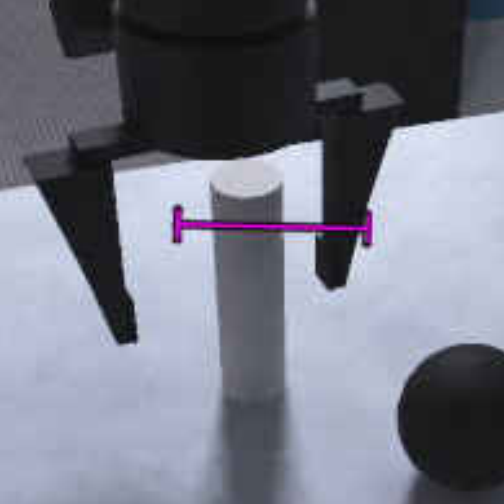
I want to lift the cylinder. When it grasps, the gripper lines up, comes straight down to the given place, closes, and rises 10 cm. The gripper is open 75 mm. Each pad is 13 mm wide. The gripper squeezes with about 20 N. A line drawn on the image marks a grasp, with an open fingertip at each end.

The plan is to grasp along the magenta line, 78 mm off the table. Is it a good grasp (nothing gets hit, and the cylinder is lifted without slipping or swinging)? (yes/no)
yes
